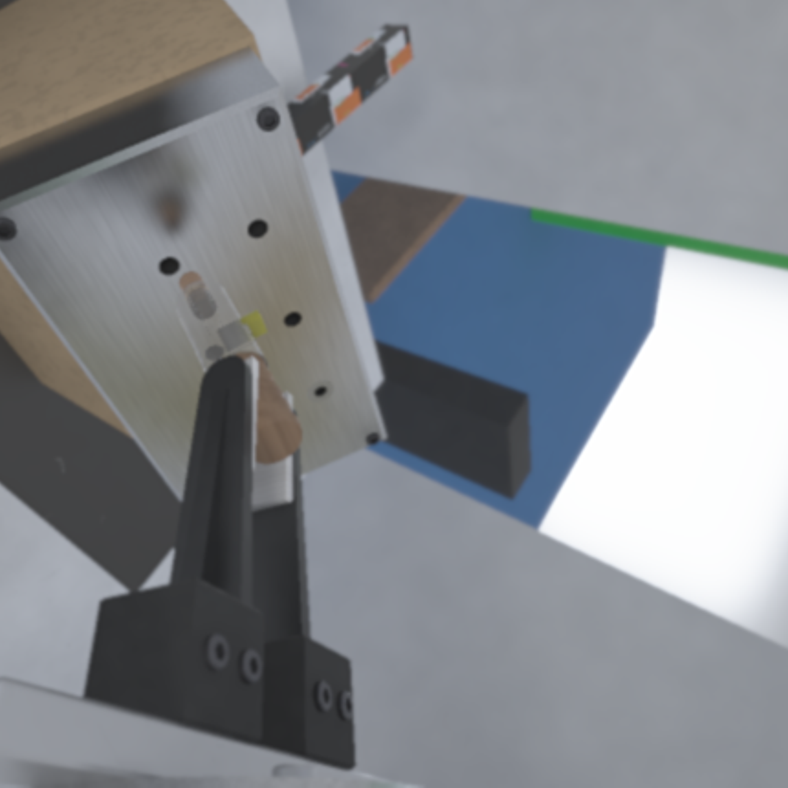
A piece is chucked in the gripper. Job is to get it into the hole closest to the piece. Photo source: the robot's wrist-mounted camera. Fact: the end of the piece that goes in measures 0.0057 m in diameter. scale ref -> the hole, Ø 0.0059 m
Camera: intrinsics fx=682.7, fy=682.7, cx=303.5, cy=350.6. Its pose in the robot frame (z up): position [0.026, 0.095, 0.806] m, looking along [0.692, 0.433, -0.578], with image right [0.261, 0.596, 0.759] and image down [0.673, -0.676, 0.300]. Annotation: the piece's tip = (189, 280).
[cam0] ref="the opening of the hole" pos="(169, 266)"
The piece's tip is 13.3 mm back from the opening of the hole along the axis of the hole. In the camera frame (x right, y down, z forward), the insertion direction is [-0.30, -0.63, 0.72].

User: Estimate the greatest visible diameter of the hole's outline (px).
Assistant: 23

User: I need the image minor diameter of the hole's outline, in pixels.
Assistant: 19

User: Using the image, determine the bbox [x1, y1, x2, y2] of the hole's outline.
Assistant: [158, 256, 180, 275]

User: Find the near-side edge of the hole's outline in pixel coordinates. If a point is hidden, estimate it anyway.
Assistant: (166, 257)

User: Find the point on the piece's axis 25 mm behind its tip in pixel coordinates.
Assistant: (220, 337)

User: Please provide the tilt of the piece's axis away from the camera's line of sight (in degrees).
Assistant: 34

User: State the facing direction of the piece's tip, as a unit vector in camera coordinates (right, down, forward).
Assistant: [-0.39, -0.58, 0.72]

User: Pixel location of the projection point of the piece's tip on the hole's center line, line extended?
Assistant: (177, 294)

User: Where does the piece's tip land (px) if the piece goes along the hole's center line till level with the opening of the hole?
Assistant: (180, 252)

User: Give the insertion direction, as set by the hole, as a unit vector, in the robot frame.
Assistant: [0.00, 0.56, -0.83]

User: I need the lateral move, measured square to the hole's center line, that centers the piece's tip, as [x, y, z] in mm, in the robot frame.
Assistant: [2.4, -3.5, -2.4]

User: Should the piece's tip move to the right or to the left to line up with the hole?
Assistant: Left

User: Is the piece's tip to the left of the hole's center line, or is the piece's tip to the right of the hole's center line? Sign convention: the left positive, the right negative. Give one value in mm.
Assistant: -4

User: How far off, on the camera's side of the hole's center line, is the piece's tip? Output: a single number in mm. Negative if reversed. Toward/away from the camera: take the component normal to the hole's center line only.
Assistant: 3

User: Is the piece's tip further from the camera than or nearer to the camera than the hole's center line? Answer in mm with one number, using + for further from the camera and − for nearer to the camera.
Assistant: -3

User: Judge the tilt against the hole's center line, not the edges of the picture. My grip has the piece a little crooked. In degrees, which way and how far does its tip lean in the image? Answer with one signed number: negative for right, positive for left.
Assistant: 6°

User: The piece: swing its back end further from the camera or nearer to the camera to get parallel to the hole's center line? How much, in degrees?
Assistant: 1 degree further
